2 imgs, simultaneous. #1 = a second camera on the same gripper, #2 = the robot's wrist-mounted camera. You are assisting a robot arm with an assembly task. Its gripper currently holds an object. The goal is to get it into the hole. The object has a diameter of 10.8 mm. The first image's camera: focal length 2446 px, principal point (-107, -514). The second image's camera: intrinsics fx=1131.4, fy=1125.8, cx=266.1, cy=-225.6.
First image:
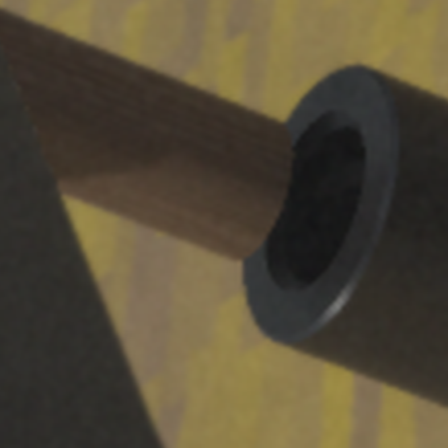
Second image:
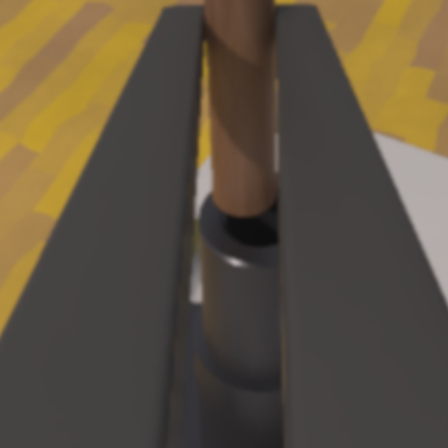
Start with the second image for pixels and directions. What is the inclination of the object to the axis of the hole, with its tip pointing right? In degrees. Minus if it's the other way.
0

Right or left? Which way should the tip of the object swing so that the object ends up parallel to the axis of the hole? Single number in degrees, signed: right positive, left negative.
0

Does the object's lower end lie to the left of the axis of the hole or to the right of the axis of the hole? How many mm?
Left, 2.6 mm

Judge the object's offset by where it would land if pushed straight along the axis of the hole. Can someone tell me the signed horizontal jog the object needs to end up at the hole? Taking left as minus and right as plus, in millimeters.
+2.6 mm

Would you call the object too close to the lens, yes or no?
No

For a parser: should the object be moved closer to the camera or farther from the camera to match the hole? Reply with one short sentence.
It should be moved closer to the camera.
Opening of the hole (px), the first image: (313, 199)
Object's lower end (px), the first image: (254, 189)
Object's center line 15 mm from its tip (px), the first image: (74, 118)
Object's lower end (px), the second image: (244, 191)
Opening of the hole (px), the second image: (260, 215)
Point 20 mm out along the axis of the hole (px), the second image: (259, 121)
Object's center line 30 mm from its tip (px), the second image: (240, 46)
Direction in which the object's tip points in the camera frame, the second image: [0.01, 0.91, 0.42]
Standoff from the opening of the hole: 3.1 mm
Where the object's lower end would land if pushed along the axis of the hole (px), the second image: (245, 205)
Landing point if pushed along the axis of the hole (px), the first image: (290, 203)

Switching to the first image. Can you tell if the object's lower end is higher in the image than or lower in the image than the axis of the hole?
Lower

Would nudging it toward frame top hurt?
No
